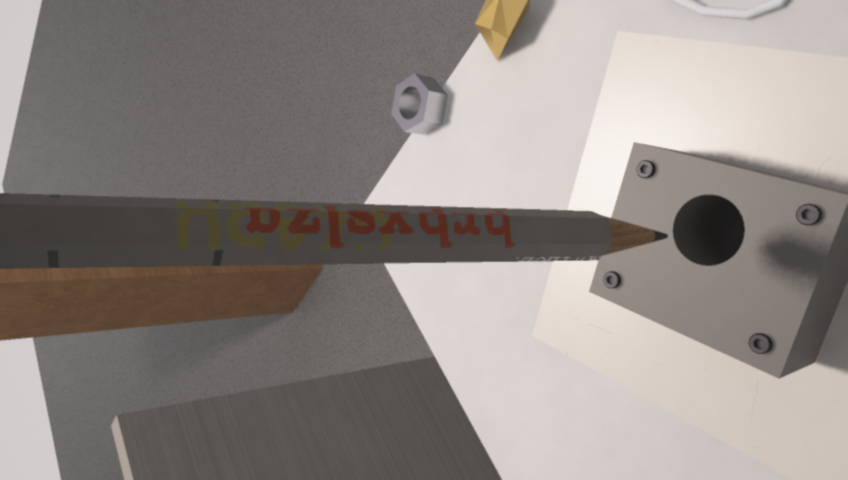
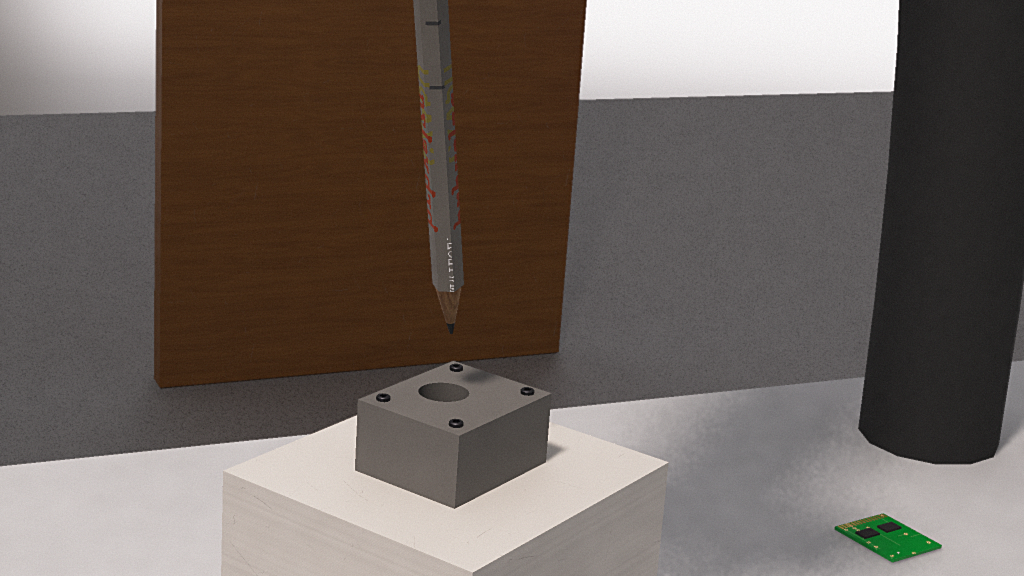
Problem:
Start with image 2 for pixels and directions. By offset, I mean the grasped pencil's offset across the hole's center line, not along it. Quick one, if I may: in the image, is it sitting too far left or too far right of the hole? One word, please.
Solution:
right
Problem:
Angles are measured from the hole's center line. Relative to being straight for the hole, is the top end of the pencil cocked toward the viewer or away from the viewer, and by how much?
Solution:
Toward the viewer, 16.0°
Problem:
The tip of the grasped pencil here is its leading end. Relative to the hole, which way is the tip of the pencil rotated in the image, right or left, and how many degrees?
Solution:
Right, 5.8 degrees
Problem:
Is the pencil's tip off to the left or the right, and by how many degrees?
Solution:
The right, 5.8°
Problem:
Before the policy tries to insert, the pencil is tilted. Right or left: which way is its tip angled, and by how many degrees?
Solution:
Right, 5.8 degrees
